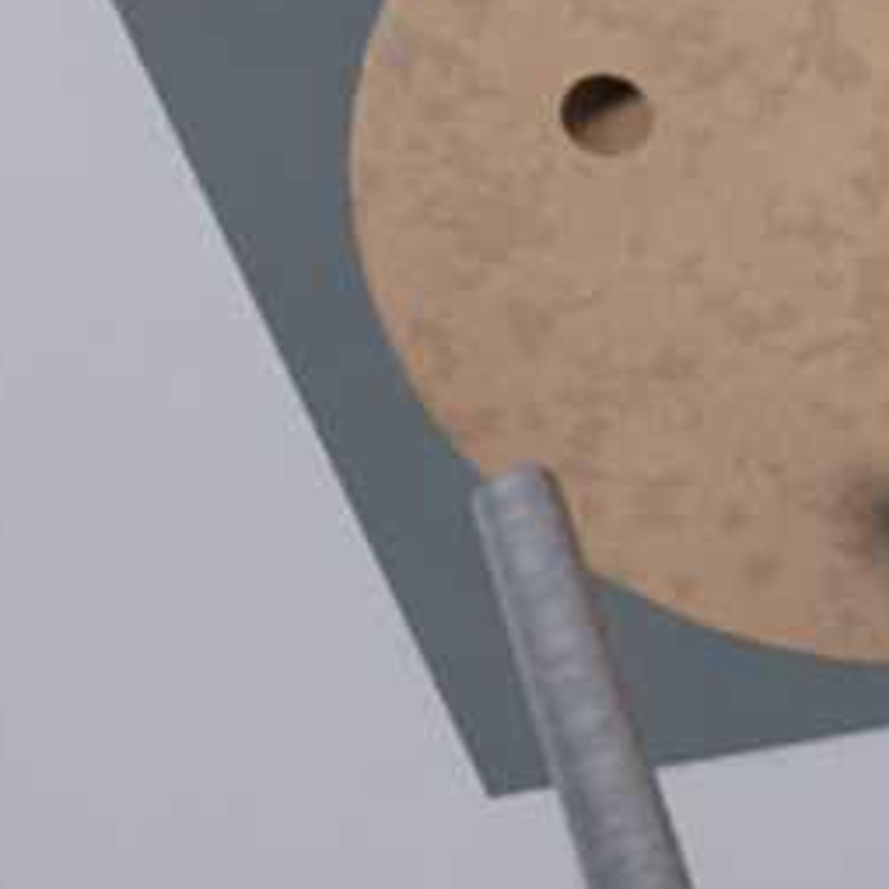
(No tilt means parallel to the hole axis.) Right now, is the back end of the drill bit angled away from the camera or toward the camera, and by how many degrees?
Away from the camera, 4.6 degrees
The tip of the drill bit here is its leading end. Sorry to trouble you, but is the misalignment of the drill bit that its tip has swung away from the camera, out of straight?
No
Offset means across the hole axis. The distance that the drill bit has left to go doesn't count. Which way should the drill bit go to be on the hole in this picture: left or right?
left
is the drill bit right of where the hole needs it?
yes
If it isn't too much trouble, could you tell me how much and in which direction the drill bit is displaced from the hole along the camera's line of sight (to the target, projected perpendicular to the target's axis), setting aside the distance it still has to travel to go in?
1.4 mm toward the camera
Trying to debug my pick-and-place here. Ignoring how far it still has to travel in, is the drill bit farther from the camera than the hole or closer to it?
Closer
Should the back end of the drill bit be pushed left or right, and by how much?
Left, 25.3°
